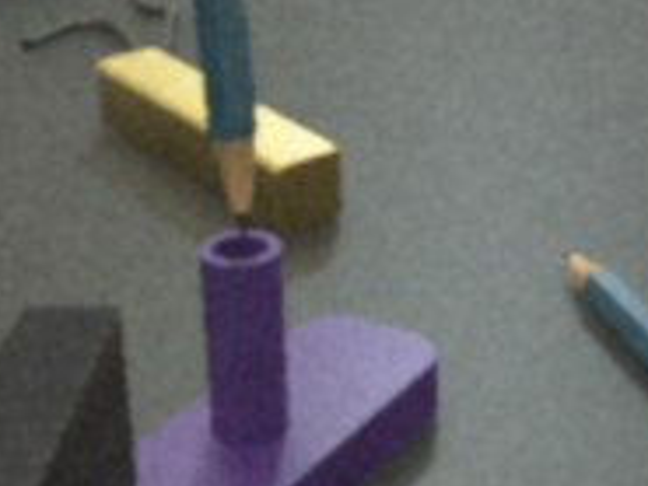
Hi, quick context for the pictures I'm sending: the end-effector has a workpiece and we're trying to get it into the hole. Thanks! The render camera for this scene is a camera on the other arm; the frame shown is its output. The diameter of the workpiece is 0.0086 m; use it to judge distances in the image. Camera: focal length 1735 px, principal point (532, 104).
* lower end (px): (244, 235)
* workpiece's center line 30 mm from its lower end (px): (225, 54)
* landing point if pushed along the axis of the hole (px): (244, 244)
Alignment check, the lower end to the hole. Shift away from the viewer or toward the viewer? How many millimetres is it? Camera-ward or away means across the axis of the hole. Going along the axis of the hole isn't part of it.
toward, 1.1 mm
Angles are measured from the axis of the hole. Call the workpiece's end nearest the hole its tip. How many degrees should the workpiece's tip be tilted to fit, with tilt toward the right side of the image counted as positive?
-2°
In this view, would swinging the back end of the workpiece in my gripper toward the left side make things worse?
Yes
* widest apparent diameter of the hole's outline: 58 px
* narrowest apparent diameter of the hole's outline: 25 px
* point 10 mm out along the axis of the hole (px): (236, 190)
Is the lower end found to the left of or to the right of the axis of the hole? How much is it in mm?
right, 0.8 mm
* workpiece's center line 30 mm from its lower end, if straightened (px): (233, 58)
